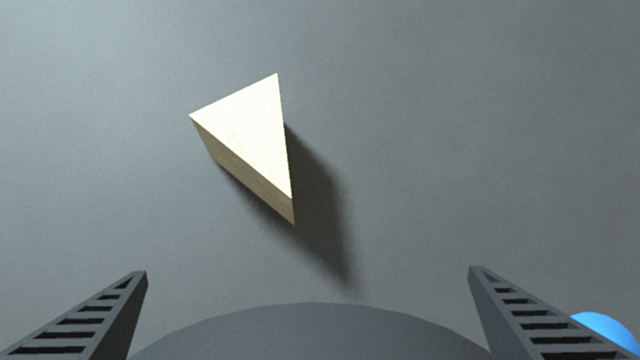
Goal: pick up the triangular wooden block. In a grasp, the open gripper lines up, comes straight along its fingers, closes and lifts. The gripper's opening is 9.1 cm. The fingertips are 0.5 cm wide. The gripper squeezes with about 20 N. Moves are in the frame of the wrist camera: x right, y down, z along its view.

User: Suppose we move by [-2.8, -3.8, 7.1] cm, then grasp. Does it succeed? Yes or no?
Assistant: Yes

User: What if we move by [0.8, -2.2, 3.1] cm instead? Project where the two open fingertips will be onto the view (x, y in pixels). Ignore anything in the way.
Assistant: [199, 197] and [465, 194]
